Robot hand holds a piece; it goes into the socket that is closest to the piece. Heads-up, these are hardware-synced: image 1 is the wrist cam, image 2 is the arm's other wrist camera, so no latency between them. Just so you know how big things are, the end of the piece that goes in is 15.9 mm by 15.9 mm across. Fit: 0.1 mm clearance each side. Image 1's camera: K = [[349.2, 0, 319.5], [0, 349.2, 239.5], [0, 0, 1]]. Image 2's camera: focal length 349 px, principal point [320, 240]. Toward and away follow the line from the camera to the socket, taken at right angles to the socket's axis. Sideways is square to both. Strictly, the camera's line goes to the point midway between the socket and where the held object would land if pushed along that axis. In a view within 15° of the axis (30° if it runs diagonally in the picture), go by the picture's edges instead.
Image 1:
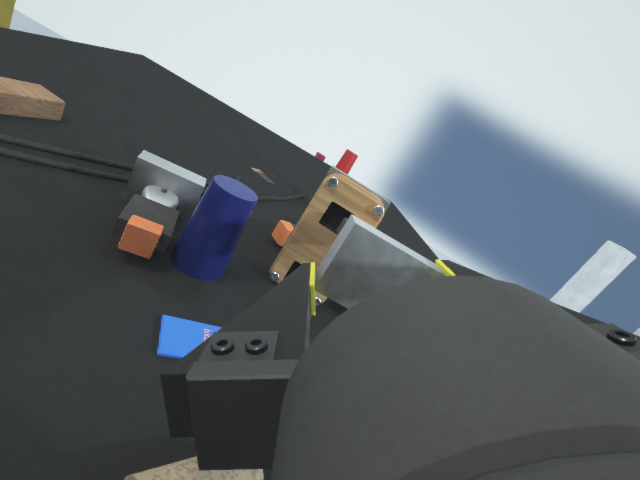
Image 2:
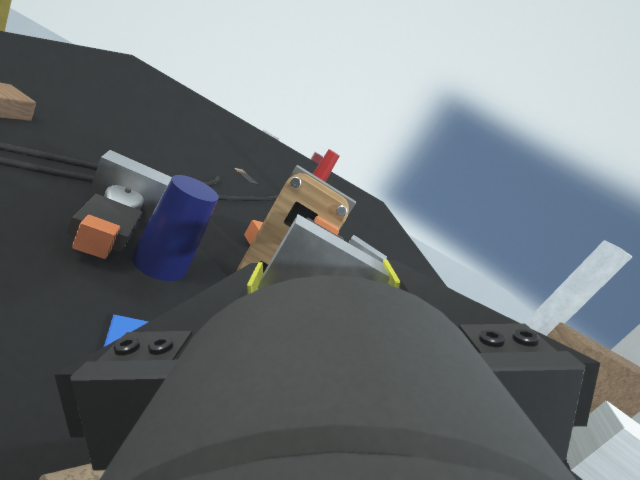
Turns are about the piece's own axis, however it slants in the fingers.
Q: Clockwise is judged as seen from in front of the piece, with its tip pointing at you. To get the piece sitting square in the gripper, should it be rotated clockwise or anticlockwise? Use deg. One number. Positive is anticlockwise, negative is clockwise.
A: -32
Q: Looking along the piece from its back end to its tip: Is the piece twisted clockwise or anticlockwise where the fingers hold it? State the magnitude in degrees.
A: 32° clockwise
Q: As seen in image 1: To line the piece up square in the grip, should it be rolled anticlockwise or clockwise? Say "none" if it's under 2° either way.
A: Anticlockwise
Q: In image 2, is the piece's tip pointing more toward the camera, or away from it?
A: Away
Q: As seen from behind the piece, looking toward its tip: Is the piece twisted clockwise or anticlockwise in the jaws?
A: Clockwise
